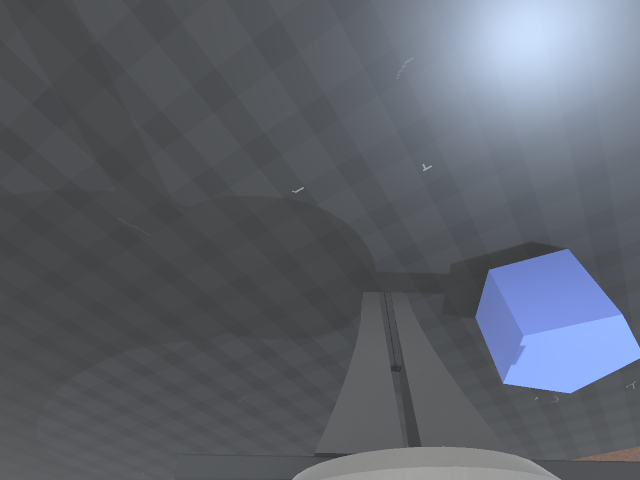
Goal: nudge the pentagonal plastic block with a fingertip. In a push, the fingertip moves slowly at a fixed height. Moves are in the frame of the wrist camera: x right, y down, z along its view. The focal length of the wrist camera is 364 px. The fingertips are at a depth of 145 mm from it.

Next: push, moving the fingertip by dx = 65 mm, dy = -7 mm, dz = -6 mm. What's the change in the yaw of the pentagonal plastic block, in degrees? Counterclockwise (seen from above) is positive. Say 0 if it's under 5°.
-49

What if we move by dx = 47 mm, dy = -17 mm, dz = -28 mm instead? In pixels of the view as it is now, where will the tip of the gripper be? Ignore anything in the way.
(543, 257)

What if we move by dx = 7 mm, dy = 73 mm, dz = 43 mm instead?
(382, 424)
